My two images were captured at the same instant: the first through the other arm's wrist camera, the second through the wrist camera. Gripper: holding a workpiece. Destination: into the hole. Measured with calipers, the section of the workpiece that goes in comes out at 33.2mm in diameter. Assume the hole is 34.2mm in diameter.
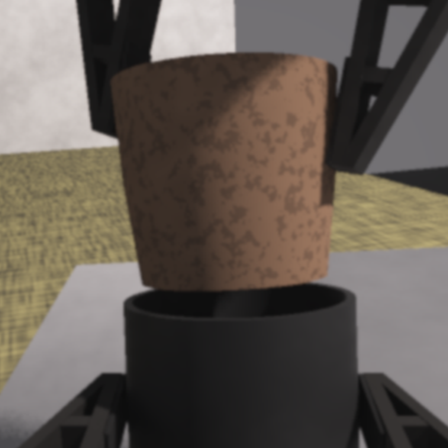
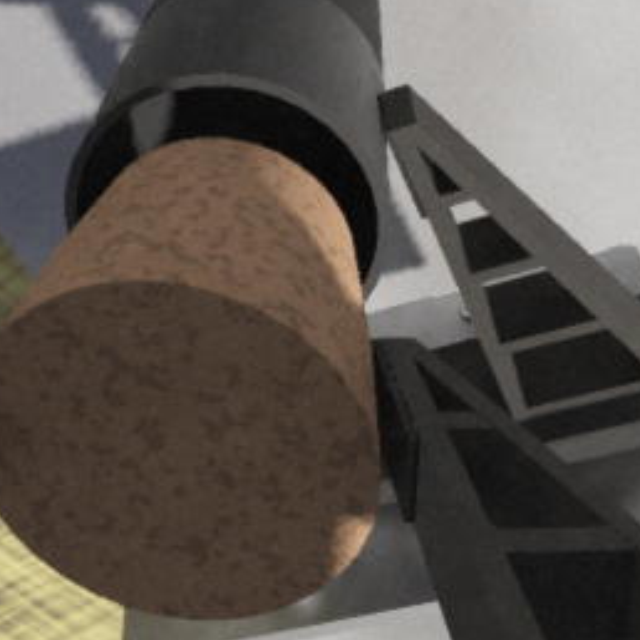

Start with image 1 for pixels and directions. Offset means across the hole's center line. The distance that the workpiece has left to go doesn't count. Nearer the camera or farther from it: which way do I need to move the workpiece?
Farther from it.

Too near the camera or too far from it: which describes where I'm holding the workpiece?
Too near the camera.

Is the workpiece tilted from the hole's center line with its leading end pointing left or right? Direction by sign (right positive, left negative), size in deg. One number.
1

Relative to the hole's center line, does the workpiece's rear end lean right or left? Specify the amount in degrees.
1 degree left

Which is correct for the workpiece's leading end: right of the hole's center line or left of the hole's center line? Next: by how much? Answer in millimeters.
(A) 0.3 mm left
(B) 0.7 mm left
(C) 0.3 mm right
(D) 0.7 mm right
B

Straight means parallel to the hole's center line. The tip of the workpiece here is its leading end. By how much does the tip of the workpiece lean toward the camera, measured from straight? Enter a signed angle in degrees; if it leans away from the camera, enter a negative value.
2°

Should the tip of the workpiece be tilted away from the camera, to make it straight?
Yes

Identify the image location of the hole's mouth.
(239, 296)

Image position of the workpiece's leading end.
(234, 277)

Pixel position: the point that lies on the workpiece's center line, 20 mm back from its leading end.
(227, 150)

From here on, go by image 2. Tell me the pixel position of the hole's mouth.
(224, 224)

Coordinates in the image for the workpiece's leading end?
(221, 256)

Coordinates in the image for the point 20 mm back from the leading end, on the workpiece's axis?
(189, 375)

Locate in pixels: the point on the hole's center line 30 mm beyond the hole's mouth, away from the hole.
(183, 412)

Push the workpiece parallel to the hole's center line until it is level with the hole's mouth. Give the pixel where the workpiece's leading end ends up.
(225, 240)

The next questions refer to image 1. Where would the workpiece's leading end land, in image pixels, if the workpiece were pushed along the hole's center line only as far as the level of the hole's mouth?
(235, 298)
